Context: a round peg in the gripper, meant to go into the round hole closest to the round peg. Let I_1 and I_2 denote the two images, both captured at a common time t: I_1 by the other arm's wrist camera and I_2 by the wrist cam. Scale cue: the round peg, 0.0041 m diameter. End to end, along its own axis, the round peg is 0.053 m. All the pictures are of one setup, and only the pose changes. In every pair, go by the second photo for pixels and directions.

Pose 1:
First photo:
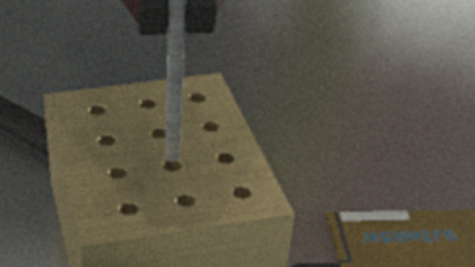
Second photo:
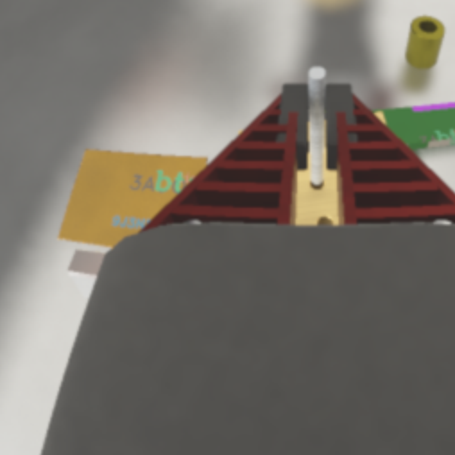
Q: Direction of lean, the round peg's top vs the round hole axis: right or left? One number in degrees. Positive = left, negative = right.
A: 0

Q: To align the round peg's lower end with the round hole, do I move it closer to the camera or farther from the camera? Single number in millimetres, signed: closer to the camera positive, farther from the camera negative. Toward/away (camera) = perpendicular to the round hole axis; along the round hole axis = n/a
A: 0

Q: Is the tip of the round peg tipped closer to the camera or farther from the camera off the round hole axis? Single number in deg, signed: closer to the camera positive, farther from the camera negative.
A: 0
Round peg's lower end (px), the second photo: (317, 178)
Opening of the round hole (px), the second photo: (317, 183)

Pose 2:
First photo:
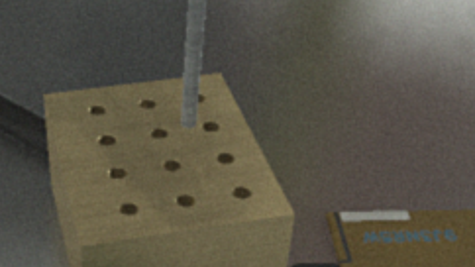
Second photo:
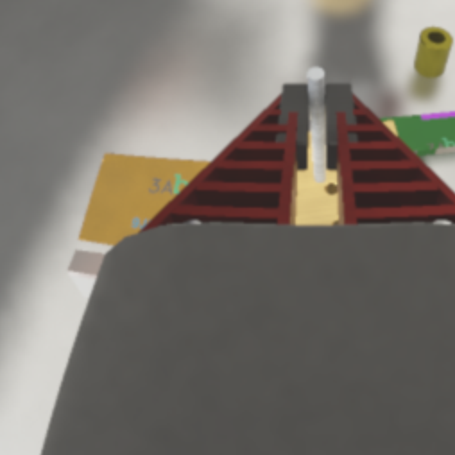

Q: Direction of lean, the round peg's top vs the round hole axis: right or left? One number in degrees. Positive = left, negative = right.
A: 1

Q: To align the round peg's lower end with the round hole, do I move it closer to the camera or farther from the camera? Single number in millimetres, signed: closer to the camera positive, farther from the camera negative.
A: -2

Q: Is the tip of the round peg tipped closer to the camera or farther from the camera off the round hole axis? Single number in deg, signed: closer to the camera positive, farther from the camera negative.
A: -1
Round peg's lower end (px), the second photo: (320, 177)
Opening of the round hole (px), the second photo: (331, 188)
